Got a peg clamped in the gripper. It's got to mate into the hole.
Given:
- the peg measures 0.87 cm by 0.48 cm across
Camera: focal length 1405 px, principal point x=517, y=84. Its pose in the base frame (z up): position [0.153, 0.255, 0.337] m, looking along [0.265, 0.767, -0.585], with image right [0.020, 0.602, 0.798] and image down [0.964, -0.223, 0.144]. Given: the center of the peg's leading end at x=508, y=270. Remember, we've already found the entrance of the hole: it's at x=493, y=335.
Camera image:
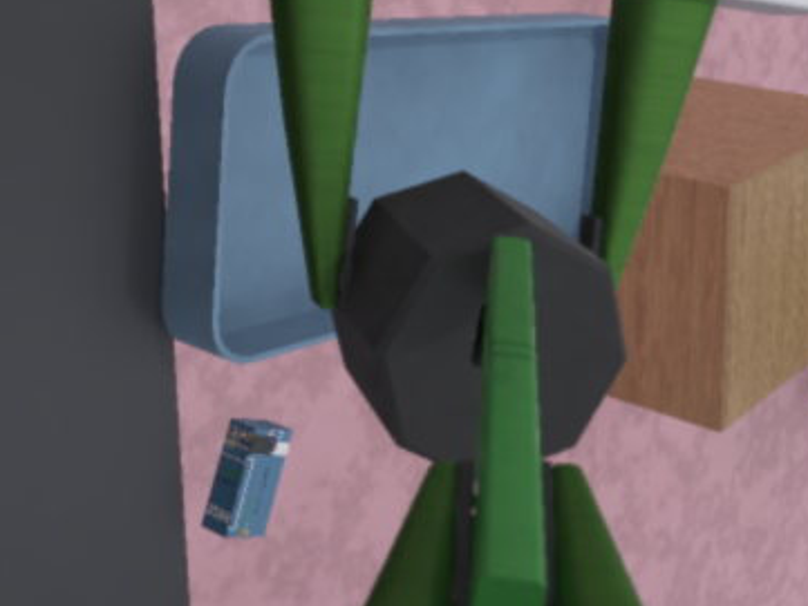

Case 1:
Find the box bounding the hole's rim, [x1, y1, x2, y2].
[469, 301, 517, 368]
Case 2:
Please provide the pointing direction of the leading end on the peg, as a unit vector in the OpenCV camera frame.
[0.00, -0.18, 0.98]
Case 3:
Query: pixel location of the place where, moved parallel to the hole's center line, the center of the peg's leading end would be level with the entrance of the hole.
x=505, y=267
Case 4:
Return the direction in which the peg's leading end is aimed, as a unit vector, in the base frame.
[0.09, 0.79, -0.60]
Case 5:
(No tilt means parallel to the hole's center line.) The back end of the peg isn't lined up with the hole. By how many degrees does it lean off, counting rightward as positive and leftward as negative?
-22°
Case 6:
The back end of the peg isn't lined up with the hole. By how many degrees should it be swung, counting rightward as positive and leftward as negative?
+22°
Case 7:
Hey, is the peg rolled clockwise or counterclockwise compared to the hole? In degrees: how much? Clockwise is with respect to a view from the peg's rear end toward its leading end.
3 degrees counterclockwise
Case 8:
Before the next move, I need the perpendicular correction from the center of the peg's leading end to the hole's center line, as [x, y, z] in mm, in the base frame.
[9.0, -1.8, -0.8]
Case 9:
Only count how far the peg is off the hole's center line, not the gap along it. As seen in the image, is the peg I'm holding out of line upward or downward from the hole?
upward
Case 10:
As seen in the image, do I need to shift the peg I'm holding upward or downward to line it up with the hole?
downward
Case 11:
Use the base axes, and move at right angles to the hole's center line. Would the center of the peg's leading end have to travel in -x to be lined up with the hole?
No
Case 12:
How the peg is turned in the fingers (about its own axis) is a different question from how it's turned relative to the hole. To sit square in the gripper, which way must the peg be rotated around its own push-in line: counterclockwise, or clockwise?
It must be rotated counterclockwise, by 7 degrees.
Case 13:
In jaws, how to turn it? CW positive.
-7°
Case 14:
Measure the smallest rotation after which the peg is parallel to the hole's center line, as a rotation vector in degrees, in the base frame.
[-22, 3, 1]
